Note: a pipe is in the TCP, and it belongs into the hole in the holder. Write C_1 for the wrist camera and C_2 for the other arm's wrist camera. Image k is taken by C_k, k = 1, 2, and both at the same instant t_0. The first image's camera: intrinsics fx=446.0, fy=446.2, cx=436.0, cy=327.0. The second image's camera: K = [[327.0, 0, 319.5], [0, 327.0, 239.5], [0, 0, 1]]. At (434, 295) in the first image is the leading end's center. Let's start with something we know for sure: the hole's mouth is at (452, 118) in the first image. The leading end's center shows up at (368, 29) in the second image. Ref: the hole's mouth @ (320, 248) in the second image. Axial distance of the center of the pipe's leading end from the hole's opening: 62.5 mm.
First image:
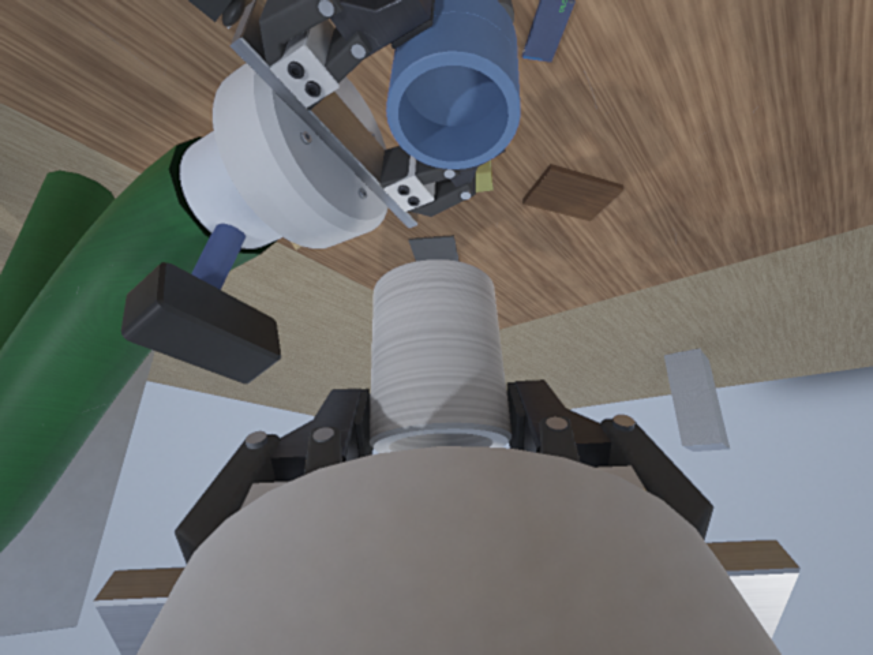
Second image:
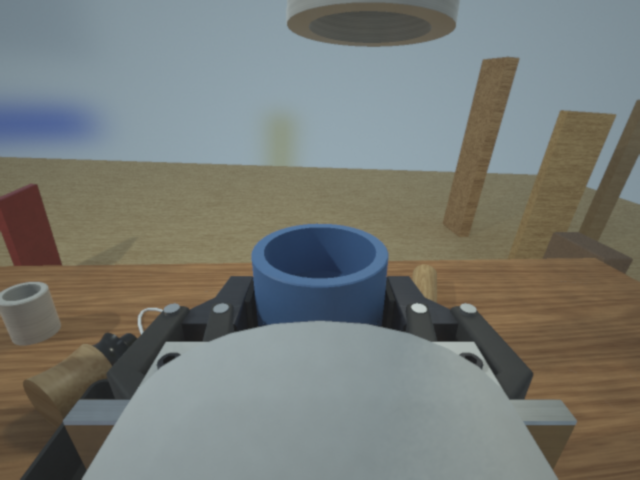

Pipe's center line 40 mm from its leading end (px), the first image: (439, 419)
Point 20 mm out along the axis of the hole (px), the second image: (320, 192)
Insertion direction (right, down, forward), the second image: [0.00, 0.91, 0.43]
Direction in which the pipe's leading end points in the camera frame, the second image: [-0.04, 0.94, 0.35]
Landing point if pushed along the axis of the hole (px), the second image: (356, 264)
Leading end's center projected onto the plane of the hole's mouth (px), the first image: (442, 153)

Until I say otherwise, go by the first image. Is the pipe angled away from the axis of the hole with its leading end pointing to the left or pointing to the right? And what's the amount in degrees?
Left, 5°

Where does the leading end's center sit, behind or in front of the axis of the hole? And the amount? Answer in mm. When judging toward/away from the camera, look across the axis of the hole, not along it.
Behind, 15.4 mm

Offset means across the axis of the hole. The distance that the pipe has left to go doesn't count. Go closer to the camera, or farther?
Closer.
